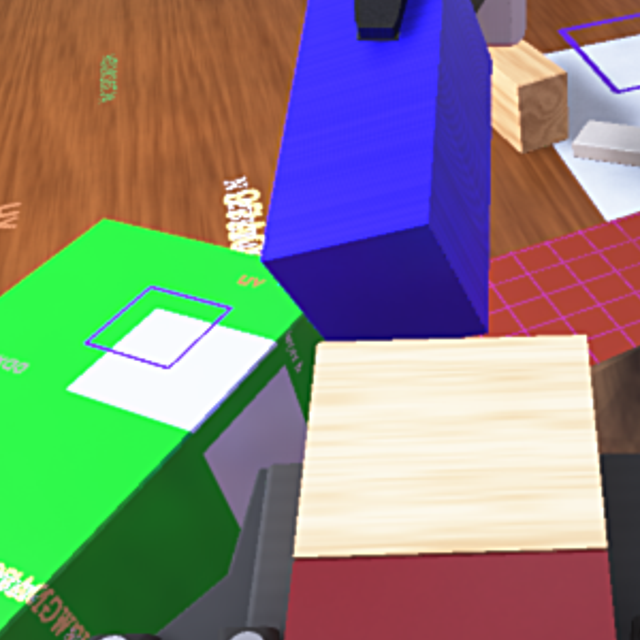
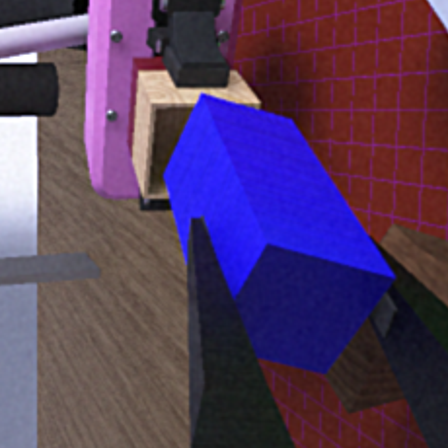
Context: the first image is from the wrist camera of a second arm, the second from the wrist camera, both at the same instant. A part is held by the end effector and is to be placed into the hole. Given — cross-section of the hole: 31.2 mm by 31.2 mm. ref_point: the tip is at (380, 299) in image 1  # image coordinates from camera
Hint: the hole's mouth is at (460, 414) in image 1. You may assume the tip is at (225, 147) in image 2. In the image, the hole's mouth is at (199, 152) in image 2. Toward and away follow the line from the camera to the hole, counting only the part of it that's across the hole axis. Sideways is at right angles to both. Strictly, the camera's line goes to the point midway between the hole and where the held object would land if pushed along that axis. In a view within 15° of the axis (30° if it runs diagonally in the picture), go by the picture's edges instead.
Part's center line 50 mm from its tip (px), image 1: (400, 90)
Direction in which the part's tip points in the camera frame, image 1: [0.00, 0.87, -0.49]
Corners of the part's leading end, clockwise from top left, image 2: (201, 92), (291, 119), (248, 198), (163, 174)
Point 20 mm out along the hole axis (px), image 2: (213, 181)
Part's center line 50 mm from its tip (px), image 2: (270, 250)
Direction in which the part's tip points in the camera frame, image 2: [0.02, -0.53, 0.85]
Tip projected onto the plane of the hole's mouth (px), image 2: (207, 115)
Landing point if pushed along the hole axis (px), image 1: (372, 421)

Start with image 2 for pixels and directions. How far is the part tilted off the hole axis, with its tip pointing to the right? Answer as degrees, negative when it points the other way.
2.8

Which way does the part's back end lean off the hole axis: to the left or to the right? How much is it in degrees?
Left, 2.8 degrees

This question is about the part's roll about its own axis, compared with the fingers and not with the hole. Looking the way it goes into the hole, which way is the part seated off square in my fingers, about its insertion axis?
Clockwise

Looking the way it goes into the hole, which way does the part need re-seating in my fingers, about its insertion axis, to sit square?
Counterclockwise

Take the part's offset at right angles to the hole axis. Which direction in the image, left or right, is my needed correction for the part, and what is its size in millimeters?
Left, 8 mm

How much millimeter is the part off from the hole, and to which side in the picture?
8 mm to the right

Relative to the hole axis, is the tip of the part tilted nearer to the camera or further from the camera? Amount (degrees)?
Nearer, 0.3 degrees

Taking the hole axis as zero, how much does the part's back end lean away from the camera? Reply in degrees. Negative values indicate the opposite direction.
0.3

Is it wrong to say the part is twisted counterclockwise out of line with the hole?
Yes

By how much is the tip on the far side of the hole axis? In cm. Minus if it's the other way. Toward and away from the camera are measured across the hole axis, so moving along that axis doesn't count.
-1.0
